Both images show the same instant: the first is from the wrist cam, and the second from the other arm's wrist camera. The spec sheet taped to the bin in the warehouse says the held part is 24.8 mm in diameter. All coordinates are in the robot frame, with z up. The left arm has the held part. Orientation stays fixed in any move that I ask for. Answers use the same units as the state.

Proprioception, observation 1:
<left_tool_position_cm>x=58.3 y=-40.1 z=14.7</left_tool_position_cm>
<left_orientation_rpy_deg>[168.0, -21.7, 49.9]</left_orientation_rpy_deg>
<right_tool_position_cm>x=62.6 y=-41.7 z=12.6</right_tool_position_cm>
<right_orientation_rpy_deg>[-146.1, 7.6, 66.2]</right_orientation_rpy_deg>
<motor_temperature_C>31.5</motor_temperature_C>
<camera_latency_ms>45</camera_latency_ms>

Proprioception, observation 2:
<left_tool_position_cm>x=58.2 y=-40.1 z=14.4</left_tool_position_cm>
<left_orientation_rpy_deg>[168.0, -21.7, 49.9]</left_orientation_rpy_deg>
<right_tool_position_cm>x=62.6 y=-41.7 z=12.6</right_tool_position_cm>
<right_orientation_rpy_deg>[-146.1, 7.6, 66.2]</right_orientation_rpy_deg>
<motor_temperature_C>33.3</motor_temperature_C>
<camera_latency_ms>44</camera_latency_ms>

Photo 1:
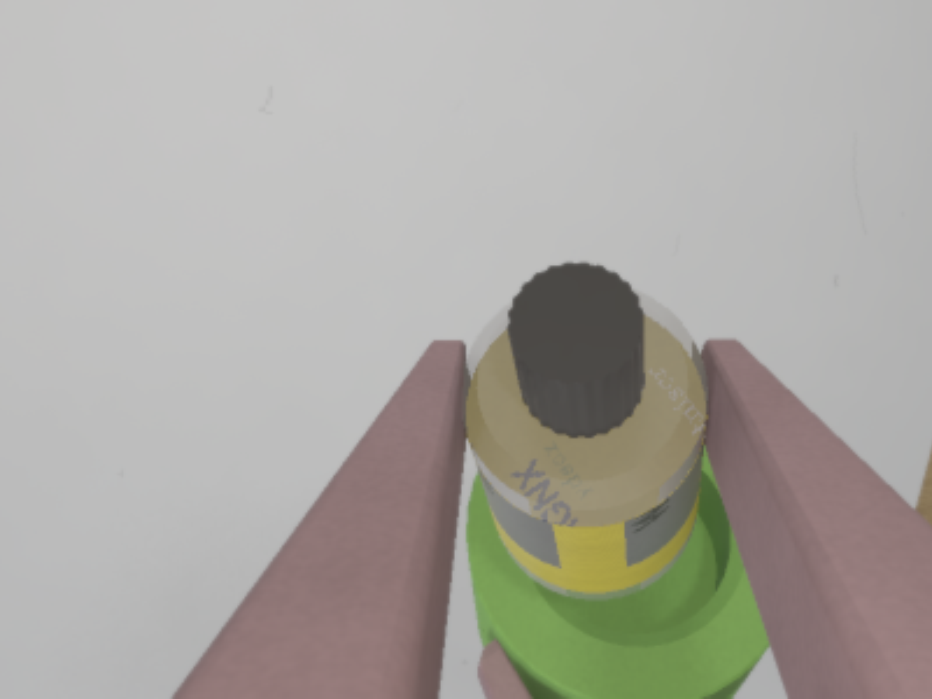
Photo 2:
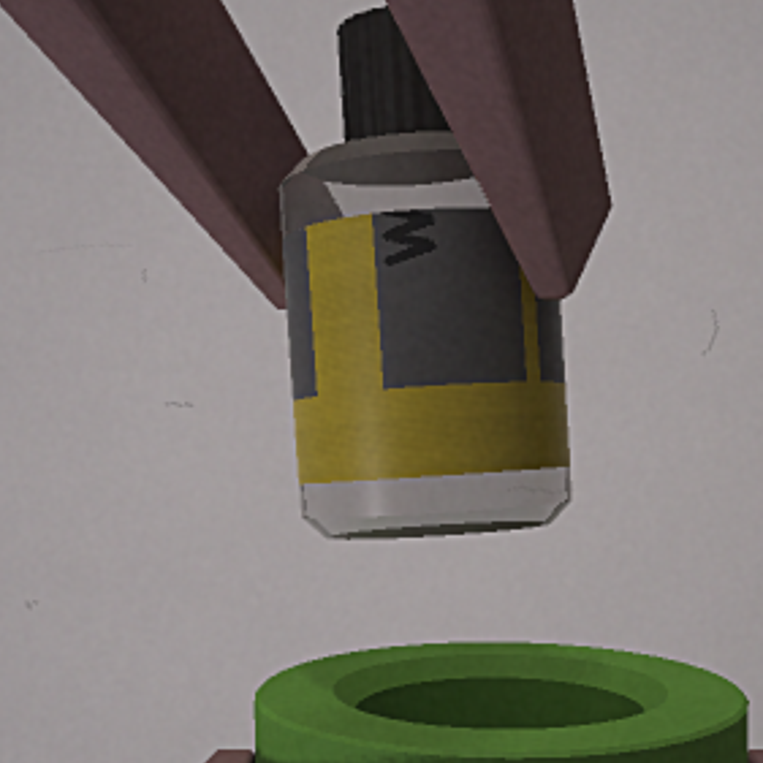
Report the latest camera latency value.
44 ms
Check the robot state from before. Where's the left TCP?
x=58.2 y=-40.1 z=14.4
